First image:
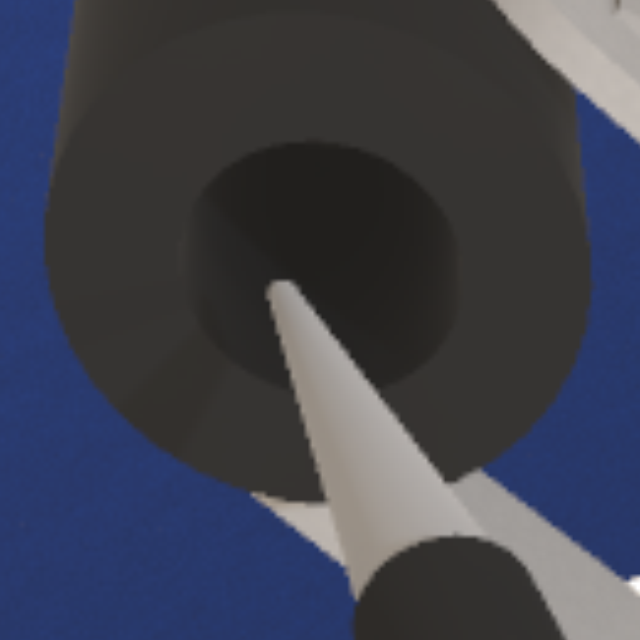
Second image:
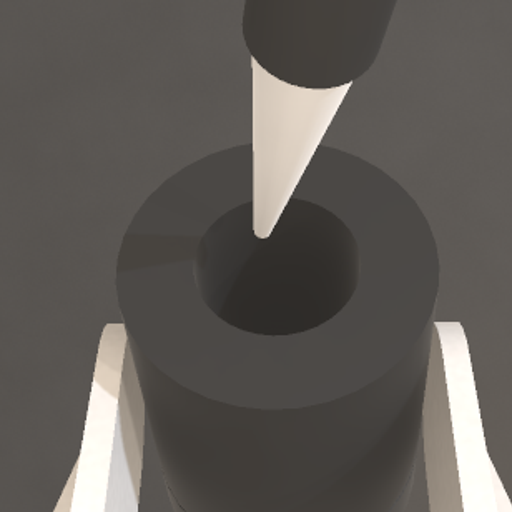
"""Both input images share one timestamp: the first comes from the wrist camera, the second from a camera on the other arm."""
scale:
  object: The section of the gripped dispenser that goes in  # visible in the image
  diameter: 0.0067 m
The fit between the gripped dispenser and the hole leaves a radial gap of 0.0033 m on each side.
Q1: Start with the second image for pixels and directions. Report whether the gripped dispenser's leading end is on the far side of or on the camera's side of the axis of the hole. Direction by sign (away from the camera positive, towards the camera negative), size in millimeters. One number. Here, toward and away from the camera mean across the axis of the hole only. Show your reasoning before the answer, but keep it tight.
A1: The second image: tip at (262, 230), hole at (277, 263)
The first image: tip at (281, 292), hole at (322, 272)
Let g be the gap along the axis, d the offset away from the second image's camera, and s the offset to the right in the second image
s ≈ -1.0 mm
In the second image it looks 2.6 mm out along the axis: 0.57 g + 0.82 d + 0.01 s = 2.6
In the first image it looks 1.1 mm out along the axis: 0.46 g - 0.46 d - 0.76 s = 1.1
Solving: g = 2.3 mm, d = 1.6 mm
Answer: 1.6
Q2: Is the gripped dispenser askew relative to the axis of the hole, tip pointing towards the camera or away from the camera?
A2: Away
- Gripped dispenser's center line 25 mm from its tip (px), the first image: (427, 580)
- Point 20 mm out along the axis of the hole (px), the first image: (318, 492)
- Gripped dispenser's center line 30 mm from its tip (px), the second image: (317, 6)
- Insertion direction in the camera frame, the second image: [0.03, 0.64, 0.77]
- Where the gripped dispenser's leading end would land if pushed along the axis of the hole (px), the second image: (263, 247)
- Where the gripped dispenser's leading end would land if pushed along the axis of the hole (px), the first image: (282, 269)
